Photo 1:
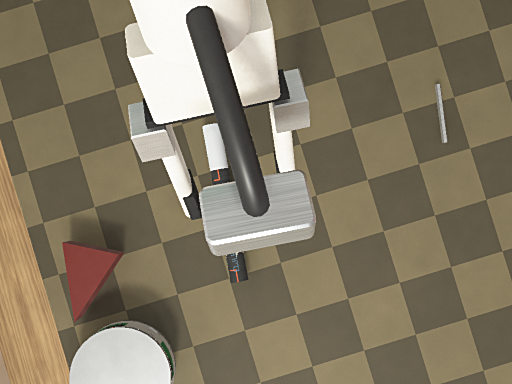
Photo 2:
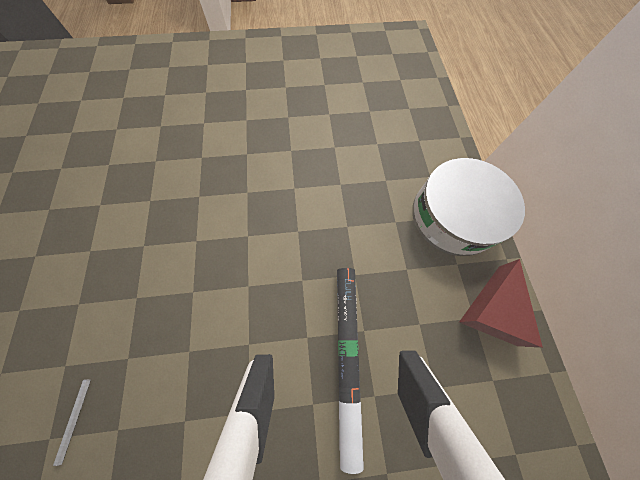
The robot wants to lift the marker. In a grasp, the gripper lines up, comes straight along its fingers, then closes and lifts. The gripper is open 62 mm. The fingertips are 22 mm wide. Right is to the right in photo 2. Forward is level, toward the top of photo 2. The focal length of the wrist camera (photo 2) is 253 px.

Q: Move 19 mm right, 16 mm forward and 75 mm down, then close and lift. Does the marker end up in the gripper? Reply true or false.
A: true

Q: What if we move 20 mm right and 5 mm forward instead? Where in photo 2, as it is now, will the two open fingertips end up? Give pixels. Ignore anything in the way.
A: (315, 364) and (436, 361)

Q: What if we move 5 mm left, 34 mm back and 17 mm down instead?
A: (265, 444) and (385, 440)

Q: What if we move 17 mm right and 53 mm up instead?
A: (304, 403) and (507, 397)

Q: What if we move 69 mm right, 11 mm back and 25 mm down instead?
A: (400, 391) and (505, 388)
